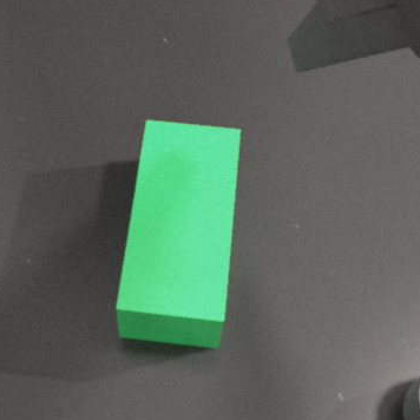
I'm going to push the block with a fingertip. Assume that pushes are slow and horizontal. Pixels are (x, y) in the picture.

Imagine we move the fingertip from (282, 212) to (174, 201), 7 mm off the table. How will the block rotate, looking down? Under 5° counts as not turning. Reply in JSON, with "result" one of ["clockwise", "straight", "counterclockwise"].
{"result": "counterclockwise"}
